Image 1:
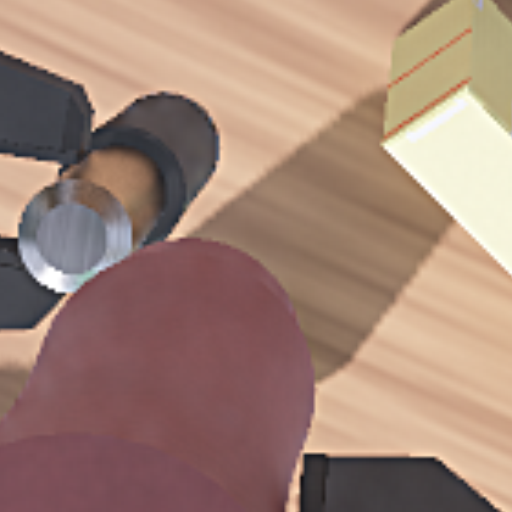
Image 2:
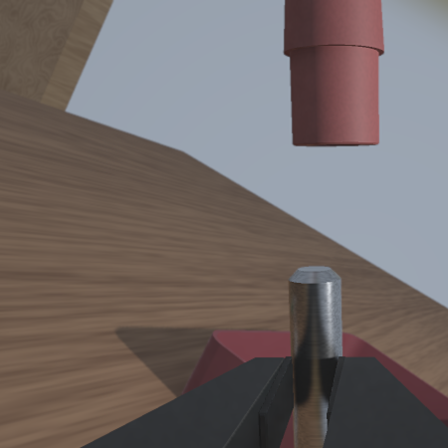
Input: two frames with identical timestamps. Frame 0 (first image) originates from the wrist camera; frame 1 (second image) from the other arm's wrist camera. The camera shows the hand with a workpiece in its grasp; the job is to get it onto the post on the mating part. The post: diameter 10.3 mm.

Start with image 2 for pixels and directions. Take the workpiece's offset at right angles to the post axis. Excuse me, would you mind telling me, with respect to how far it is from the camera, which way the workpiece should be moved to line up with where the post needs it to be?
Nearer the camera
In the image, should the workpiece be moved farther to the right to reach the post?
No
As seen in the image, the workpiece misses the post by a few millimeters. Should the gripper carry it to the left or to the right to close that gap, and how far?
To the left, 5 mm
